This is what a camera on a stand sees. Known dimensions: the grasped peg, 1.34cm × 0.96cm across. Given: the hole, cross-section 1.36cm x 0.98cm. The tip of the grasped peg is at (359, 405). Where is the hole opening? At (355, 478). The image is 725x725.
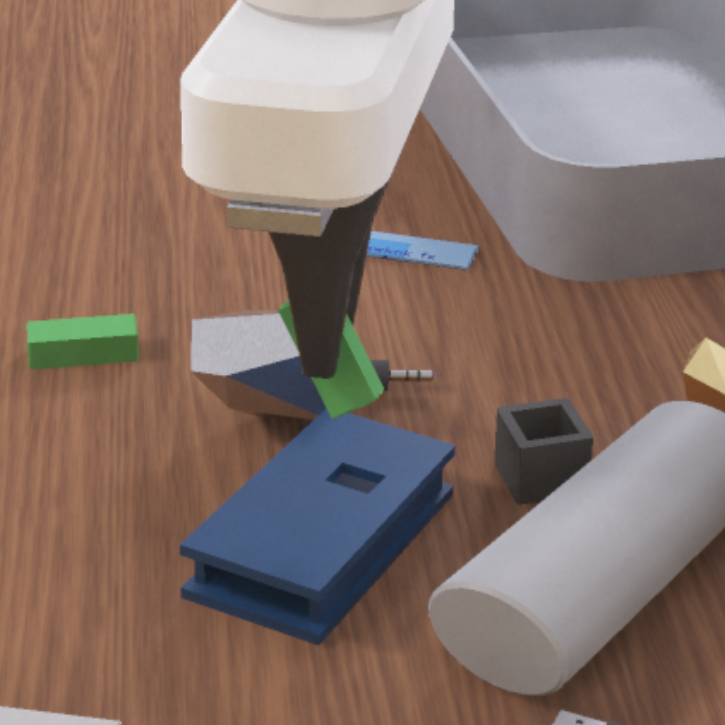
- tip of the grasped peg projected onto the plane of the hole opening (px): (357, 479)

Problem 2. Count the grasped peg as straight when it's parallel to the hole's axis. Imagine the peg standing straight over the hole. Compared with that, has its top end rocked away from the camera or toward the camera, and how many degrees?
Away from the camera, 23 degrees.

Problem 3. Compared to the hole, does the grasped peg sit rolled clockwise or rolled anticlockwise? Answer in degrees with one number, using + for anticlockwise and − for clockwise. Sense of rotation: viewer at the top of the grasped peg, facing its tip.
+18

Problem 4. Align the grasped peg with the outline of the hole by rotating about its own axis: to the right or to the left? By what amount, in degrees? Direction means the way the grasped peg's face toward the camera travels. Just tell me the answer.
18° left

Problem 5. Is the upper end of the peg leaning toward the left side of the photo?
Yes

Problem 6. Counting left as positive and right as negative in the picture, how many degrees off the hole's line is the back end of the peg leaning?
27°

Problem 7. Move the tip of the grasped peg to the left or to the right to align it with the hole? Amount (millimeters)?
1 mm left
